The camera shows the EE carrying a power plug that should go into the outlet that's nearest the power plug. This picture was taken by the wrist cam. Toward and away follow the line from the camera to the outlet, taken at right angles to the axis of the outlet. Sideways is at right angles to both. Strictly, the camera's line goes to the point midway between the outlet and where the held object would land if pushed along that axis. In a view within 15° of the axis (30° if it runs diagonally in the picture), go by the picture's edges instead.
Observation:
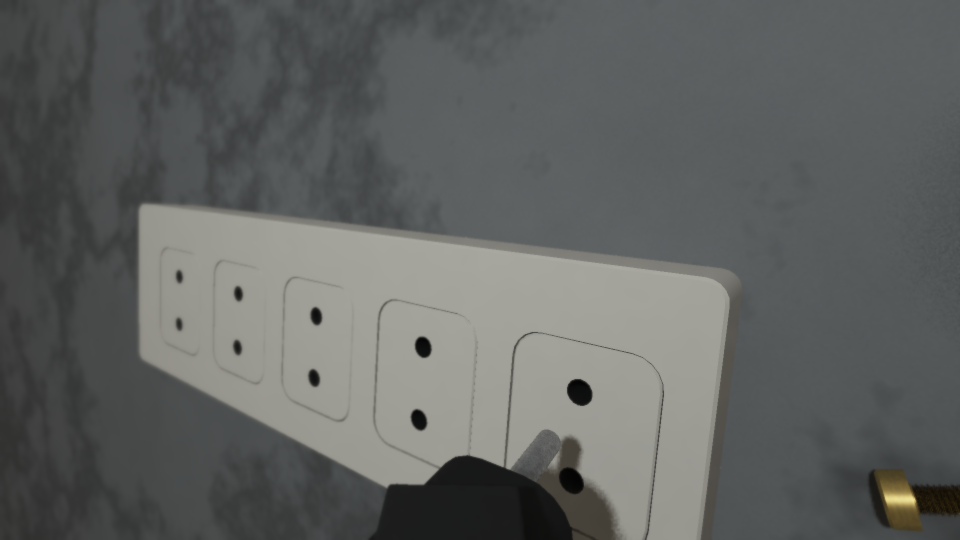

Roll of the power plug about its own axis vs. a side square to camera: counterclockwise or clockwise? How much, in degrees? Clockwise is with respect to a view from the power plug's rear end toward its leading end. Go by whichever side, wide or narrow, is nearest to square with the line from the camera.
24 degrees counterclockwise

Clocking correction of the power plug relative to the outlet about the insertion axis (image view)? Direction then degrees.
CCW 2 deg

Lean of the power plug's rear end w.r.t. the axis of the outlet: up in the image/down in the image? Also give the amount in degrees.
7 degrees down

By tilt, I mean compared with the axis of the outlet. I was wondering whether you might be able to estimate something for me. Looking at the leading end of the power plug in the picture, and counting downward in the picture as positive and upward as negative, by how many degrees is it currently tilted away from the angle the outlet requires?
-7°

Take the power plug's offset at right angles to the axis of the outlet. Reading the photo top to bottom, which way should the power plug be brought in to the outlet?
Toward the top

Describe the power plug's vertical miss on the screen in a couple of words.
Too far down
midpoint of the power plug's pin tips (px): (547, 485)
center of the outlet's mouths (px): (575, 437)
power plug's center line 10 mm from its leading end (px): (524, 521)
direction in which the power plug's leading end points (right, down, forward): [0.52, -0.20, 0.83]
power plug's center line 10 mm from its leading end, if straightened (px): (521, 511)
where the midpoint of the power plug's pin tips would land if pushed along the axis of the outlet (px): (576, 456)
